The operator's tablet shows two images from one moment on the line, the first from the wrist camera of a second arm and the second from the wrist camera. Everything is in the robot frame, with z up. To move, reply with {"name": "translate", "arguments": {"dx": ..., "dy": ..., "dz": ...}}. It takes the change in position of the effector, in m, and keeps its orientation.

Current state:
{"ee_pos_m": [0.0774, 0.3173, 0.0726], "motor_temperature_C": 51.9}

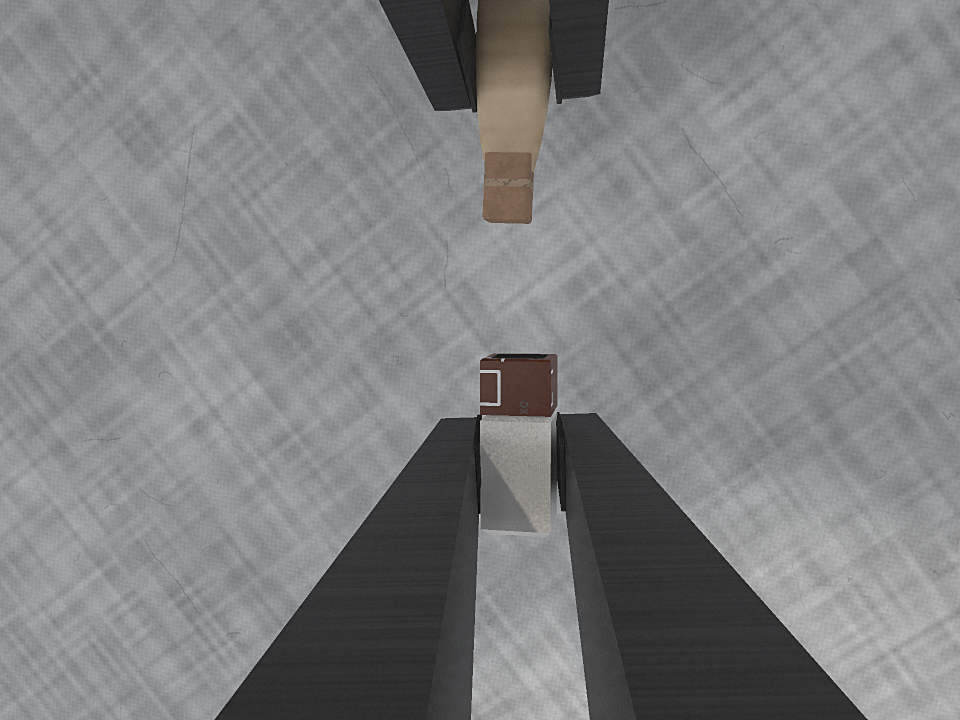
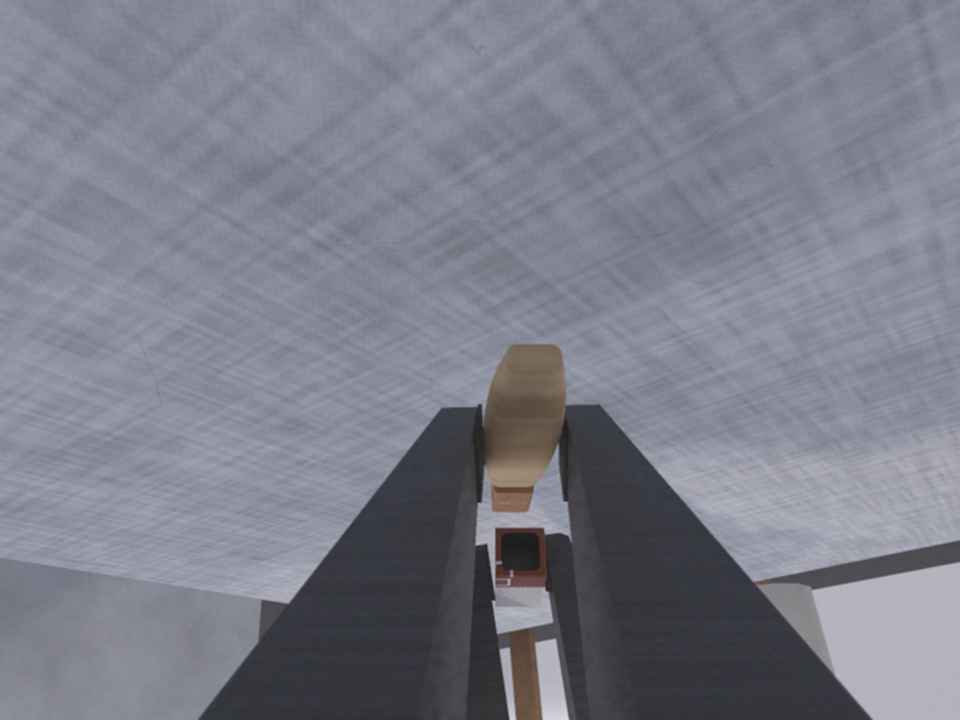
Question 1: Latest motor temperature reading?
51.9 C
